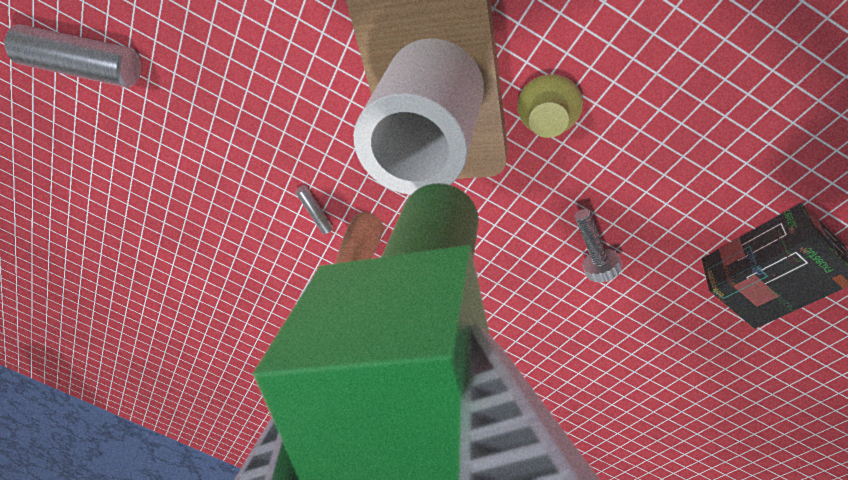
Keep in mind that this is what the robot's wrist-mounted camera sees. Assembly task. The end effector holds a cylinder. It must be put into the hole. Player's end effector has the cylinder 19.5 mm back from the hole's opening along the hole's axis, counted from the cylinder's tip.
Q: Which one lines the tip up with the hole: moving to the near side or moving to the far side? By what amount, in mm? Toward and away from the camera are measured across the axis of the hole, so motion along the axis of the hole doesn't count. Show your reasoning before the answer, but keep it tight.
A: Tip at [440, 217], hole at [409, 148]
Gap along the axis ≈ 19.5 mm
Pushed straight in, it lands at [449, 186]
Its miss has a component of 23.1 px to the far side
Scale that way ≈ 2.17 px/mm
Offset = 23.1 / 2.17 = 10.6 mm
=> 10.6 mm to the near side
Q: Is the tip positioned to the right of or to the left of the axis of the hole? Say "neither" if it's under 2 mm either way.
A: Right
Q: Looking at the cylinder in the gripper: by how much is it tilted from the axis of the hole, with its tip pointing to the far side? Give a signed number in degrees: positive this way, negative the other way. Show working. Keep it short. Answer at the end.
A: If it were straight, the cylinder would be seen about 39° from end-on
It's seen about 25° from end-on
Its back end leans 39 - 25 = 14° to the near side, so its tip points to the far side
=> 14
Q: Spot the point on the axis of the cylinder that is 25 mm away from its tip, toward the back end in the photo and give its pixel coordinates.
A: [431, 249]
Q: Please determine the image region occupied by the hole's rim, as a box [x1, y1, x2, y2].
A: [371, 111, 448, 181]
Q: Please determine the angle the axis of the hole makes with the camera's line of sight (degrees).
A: 34
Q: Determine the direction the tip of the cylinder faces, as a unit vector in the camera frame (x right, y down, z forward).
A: [0.15, -0.45, 0.88]
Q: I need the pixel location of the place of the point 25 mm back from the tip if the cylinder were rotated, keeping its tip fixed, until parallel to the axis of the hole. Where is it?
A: [427, 263]
